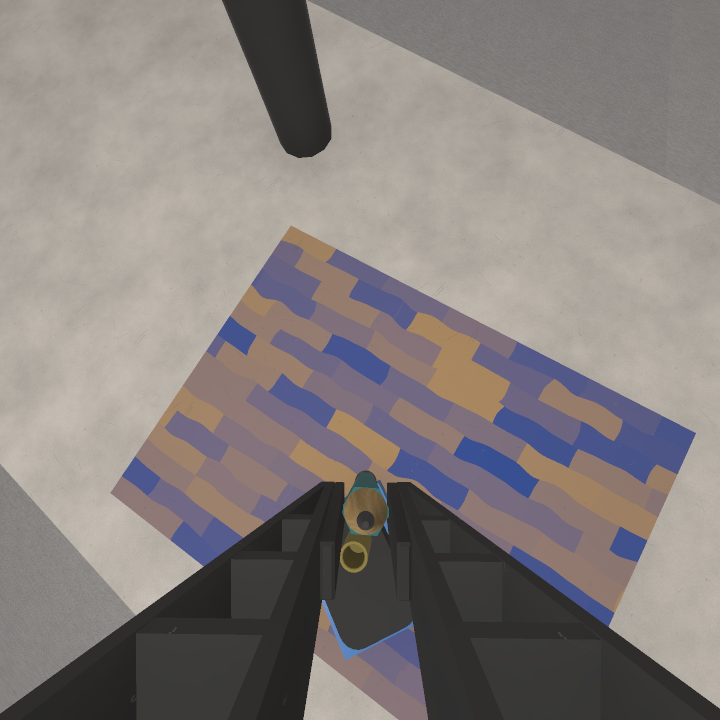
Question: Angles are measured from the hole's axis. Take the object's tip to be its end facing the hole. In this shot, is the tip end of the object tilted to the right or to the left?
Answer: It's tilted to the left.
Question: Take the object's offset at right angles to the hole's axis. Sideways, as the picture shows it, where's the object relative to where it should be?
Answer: Too far right
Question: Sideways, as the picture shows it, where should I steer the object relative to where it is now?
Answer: Further left
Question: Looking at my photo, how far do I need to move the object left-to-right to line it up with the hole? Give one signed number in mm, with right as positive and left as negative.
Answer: -7.6 mm
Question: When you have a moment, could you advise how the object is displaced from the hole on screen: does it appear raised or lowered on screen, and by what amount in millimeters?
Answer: Raised, 39.6 mm
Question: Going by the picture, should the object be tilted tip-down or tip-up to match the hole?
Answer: tip-up
